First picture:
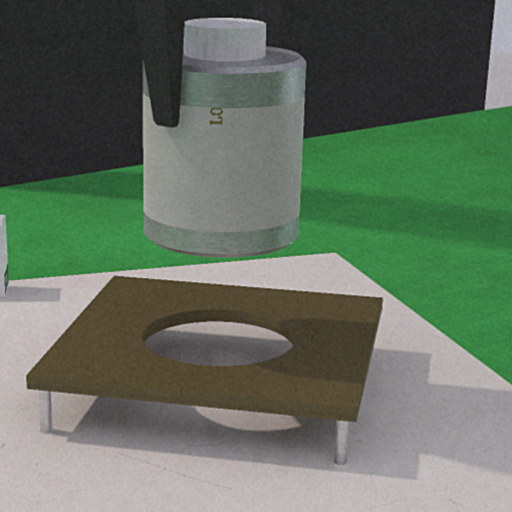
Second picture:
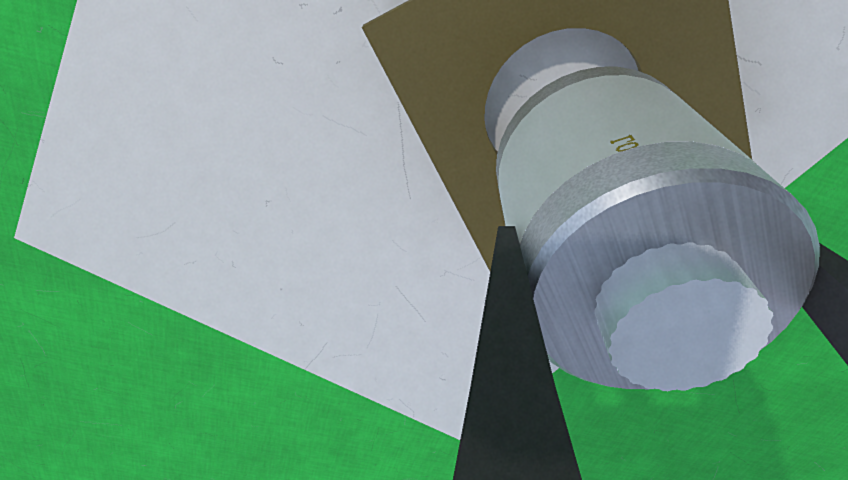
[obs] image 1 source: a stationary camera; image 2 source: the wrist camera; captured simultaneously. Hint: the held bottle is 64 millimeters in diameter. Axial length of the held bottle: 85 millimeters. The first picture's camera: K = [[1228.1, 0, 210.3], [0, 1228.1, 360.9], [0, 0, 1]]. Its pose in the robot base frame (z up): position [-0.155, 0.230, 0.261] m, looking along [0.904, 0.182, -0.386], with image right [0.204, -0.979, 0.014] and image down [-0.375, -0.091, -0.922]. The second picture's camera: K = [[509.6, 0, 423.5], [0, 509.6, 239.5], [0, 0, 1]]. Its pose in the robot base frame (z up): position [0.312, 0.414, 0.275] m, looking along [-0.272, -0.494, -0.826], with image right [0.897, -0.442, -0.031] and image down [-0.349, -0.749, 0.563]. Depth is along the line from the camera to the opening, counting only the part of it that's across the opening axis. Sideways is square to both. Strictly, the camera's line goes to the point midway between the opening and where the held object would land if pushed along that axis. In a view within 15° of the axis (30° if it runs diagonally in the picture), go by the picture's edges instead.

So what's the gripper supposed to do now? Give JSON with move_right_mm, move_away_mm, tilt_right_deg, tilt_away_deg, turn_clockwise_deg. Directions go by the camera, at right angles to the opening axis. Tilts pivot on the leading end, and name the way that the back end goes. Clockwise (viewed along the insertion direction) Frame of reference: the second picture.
{"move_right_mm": 0.3, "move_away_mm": -0.3, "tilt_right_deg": 0, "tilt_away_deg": 0, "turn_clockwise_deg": 0}
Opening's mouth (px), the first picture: [218, 336]
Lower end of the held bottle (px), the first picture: [221, 235]
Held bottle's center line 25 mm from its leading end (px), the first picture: [222, 176]
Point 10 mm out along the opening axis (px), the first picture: [218, 314]
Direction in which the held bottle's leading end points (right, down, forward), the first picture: [-0.02, 0.92, 0.38]
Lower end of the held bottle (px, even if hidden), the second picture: [589, 159]
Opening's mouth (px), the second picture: [563, 111]
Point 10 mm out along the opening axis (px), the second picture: [568, 120]
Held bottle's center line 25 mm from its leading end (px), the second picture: [608, 195]
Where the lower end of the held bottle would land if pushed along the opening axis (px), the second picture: [563, 112]
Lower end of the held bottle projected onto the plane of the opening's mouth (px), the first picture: [219, 336]
